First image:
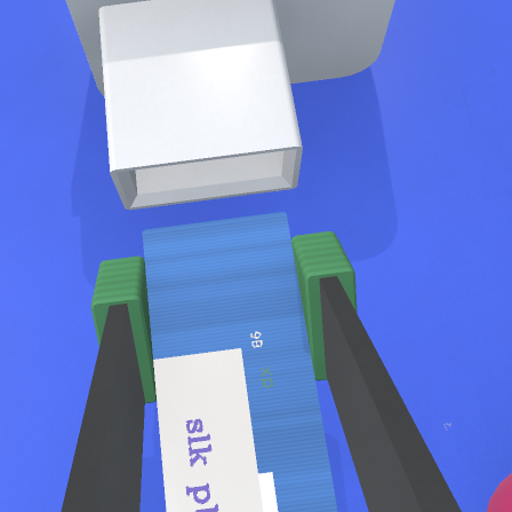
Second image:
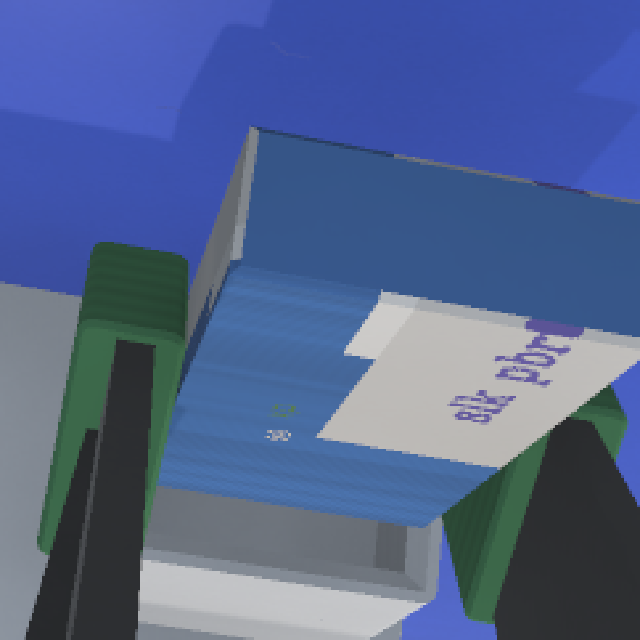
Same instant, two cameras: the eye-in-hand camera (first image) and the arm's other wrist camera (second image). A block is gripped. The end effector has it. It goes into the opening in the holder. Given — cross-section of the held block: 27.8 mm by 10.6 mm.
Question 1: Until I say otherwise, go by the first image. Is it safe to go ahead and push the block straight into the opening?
Yes. It's lined up and straight, so guide it straight in.

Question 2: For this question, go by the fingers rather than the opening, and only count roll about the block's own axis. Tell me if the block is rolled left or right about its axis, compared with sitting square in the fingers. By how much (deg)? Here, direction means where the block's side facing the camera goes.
0°
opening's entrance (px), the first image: x=208, y=180
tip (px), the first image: x=215, y=229
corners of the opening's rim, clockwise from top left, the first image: x=127, y=175, x=285, y=155, x=282, y=184, x=138, y=203
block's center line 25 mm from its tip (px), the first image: x=231, y=355
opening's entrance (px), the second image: x=270, y=479
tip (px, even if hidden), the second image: x=289, y=454
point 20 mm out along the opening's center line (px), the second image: x=307, y=429
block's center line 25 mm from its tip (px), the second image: x=344, y=379
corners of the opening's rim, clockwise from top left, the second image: x=133, y=391, x=419, y=439, x=408, y=569, x=111, y=522
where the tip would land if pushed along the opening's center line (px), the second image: x=270, y=479
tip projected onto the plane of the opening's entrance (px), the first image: x=208, y=180

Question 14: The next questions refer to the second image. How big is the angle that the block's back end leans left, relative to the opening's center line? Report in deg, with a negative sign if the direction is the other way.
0
